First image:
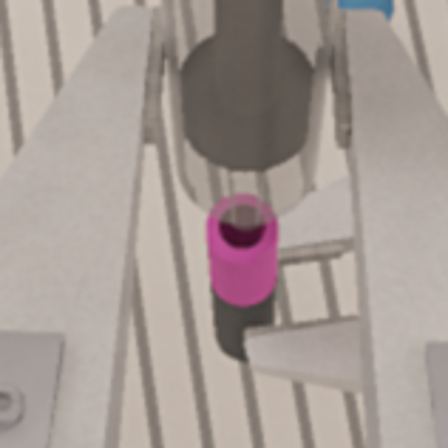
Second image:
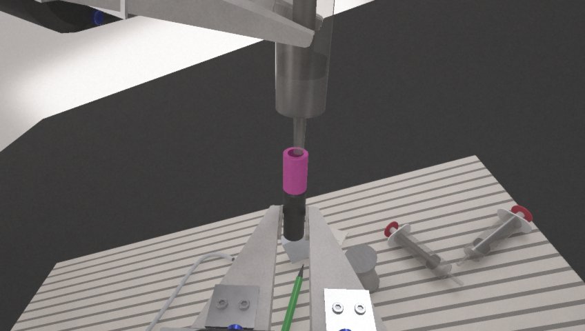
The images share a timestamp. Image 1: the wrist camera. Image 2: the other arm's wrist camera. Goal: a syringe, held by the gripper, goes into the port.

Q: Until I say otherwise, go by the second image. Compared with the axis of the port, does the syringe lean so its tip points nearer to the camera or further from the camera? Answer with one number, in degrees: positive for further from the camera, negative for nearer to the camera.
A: 1
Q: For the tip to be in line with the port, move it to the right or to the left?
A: left
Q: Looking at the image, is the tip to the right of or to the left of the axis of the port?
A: right
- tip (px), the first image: (245, 216)
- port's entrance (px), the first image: (242, 226)
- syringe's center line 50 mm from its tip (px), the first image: (247, 64)
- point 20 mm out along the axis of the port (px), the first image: (240, 175)
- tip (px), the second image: (298, 152)
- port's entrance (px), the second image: (295, 152)
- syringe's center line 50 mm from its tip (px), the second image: (303, 39)
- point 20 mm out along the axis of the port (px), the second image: (296, 113)
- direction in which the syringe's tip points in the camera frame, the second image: [-0.02, 0.83, 0.56]
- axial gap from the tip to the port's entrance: 0.9 mm
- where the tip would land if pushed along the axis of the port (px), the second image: (298, 153)
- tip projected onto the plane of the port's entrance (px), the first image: (245, 218)
